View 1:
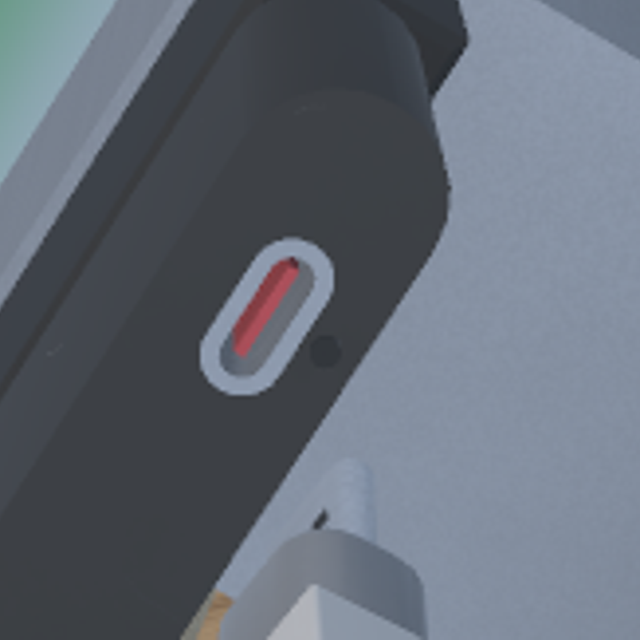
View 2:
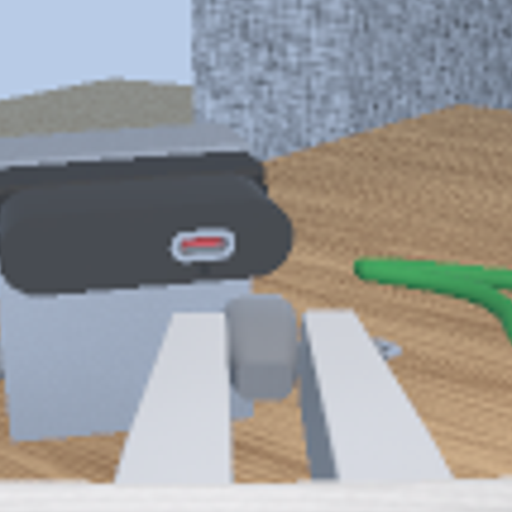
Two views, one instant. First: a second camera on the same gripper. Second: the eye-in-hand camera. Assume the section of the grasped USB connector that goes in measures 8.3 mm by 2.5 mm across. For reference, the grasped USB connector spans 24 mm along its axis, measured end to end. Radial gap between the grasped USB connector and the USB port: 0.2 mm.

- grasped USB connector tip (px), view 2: (255, 301)
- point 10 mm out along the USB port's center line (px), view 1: (271, 393)
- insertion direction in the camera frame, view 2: [-0.19, -0.33, 0.93]
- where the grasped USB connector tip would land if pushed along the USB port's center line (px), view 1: (300, 290)
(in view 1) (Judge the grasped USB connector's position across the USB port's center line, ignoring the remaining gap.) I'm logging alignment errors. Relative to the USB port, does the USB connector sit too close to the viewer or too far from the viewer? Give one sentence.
It sits too close to the viewer.
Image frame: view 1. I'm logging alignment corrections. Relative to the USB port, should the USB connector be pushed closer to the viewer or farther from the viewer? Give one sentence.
It should be pushed farther from the viewer.
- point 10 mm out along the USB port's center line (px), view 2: (215, 263)
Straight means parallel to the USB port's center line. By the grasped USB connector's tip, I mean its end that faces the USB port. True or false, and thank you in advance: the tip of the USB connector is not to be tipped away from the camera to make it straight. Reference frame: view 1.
False
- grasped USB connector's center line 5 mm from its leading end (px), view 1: (321, 580)
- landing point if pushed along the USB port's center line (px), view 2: (218, 249)
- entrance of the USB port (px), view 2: (203, 245)
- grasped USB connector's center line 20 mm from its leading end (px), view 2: (262, 365)
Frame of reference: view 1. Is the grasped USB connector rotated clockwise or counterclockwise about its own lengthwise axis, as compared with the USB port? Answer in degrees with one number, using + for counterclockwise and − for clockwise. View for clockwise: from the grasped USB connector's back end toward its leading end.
-1
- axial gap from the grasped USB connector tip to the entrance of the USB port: 26.8 mm
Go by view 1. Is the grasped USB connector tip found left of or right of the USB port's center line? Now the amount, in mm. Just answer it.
right, 2.2 mm
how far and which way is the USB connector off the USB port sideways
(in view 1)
2.2 mm right
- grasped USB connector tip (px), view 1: (320, 512)
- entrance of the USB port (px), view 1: (266, 317)
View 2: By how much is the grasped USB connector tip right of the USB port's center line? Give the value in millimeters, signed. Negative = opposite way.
2.6
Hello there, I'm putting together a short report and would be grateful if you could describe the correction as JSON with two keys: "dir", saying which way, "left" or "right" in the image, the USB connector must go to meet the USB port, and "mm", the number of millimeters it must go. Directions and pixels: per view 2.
{"dir": "left", "mm": 2.6}
